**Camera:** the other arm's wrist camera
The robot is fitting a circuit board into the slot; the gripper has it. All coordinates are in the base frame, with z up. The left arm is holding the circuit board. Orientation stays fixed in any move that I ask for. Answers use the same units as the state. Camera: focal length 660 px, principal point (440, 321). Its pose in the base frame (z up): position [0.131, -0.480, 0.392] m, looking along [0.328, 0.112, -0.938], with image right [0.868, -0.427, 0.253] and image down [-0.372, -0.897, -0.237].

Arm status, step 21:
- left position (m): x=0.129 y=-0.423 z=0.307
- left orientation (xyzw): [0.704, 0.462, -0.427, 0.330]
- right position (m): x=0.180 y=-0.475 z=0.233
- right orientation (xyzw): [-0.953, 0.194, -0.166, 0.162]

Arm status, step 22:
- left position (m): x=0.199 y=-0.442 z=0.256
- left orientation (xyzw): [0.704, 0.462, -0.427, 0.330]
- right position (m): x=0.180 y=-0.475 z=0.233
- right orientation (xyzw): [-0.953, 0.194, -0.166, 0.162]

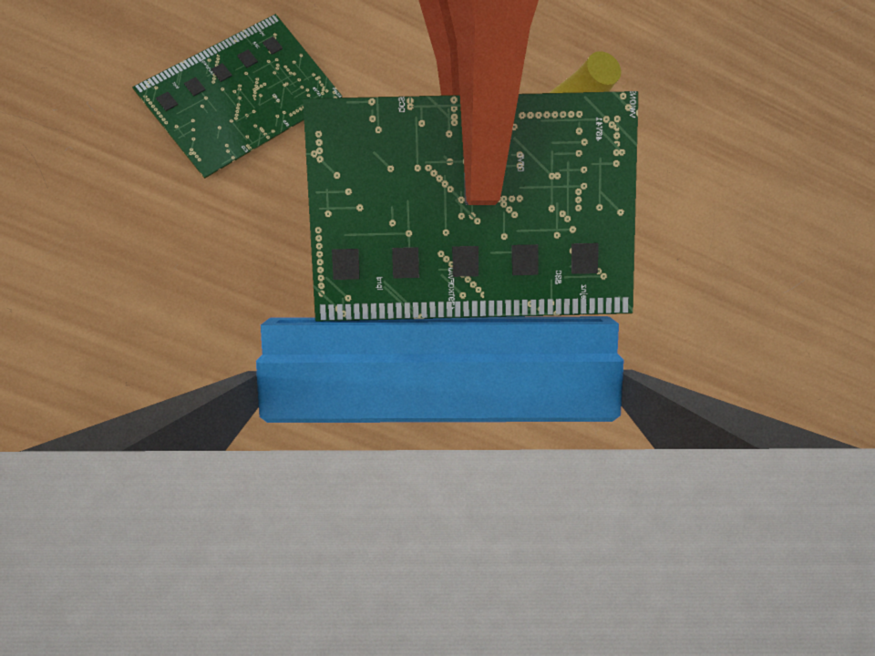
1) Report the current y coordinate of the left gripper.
-0.442 m
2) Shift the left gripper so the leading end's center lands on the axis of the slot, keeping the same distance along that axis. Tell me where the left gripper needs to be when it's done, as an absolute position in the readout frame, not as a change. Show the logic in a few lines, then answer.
Now at x=0.199 y=-0.442 z=0.256
Move by x=-0.007 y=0.004 z=-0.002
x: 0.199 - 0.007 = 0.192
y: -0.442 + 0.004 = -0.438
z: 0.256 - 0.002 = 0.254
=> x=0.192 y=-0.438 z=0.254
